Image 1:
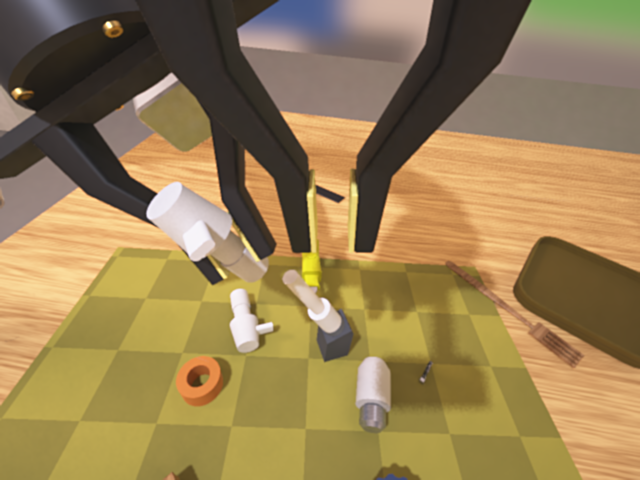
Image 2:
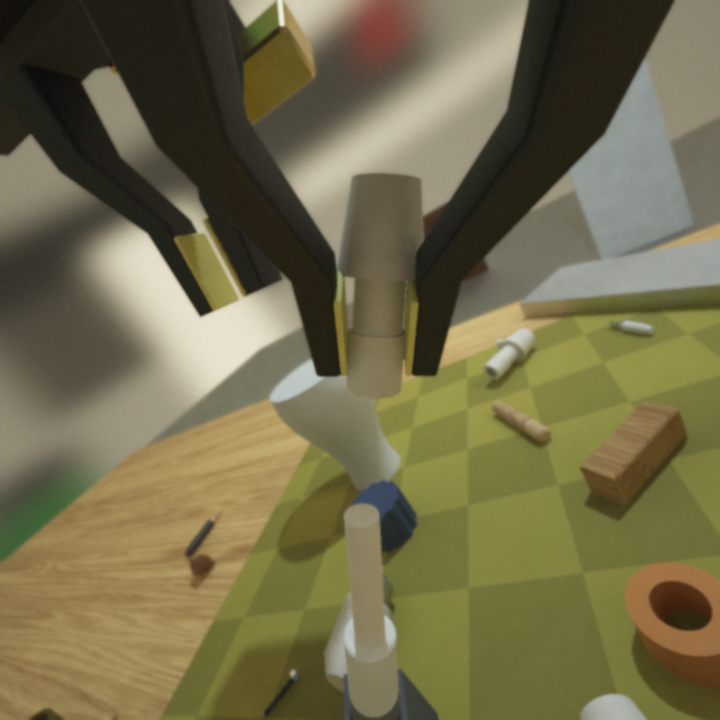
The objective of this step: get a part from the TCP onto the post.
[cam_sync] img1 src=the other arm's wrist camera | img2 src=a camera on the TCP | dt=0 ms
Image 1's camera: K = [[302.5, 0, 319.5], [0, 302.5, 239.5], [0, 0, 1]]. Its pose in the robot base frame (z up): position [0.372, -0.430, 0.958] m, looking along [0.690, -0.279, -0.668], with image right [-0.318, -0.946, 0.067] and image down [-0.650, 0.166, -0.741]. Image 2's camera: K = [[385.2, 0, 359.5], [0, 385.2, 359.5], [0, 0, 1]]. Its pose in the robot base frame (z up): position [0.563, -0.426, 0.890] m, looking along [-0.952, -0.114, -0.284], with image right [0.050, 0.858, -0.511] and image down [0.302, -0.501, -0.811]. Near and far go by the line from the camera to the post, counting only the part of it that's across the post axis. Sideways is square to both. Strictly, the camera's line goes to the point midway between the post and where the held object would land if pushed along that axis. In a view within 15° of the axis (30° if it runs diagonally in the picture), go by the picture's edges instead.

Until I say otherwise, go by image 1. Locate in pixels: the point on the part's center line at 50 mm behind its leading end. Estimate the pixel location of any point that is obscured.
(165, 201)
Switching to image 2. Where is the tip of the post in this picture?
(361, 515)
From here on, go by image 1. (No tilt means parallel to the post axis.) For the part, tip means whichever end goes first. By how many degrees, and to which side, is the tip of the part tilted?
6° to the right
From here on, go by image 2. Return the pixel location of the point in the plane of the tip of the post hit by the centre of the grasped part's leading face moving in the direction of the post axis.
(378, 486)
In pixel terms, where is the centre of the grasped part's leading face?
(373, 388)
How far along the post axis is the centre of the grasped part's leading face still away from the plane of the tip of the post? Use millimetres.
30.5 mm
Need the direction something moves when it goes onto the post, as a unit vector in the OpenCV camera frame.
[0.06, 0.95, 0.30]
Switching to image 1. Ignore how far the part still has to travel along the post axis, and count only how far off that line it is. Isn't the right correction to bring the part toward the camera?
No
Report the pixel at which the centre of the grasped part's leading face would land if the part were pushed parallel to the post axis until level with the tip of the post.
(286, 297)
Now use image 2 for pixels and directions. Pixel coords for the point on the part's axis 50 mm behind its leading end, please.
(386, 182)
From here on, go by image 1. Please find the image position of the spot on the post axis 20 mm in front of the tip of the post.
(272, 257)
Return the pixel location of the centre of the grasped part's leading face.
(255, 268)
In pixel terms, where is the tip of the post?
(289, 276)
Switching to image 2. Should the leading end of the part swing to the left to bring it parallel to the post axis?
no
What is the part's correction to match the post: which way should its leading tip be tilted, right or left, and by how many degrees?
Right, 6 degrees
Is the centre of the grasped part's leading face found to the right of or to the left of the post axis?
right
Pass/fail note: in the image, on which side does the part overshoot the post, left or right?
Right
